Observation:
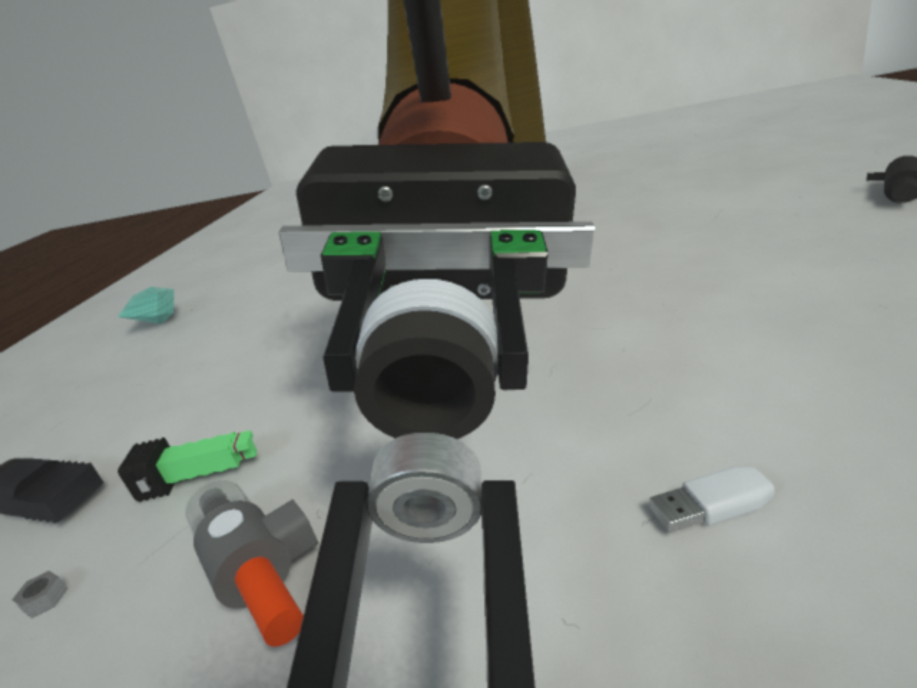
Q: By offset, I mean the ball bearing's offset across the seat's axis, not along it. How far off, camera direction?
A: 6 mm too far from the camera.
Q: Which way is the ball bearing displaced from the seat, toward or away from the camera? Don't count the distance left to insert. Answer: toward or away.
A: away
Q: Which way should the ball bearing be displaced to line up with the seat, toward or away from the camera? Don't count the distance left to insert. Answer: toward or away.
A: toward
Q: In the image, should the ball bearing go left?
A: Yes
